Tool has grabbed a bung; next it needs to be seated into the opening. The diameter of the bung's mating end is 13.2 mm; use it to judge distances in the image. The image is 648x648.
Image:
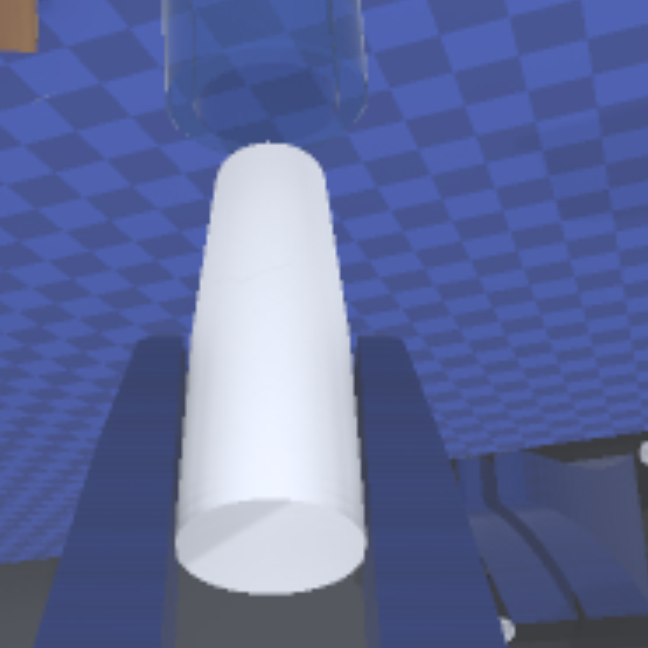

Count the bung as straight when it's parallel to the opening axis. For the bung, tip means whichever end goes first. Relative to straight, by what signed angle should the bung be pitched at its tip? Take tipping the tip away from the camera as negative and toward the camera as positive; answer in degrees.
+20°

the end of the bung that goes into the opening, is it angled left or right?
right

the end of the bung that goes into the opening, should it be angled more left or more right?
left

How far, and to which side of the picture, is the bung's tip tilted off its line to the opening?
2° to the right

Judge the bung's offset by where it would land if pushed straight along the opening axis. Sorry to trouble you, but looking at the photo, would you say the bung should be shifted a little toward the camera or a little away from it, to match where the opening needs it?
toward

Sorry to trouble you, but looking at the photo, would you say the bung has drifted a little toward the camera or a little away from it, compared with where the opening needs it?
away

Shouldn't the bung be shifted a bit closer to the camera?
Yes
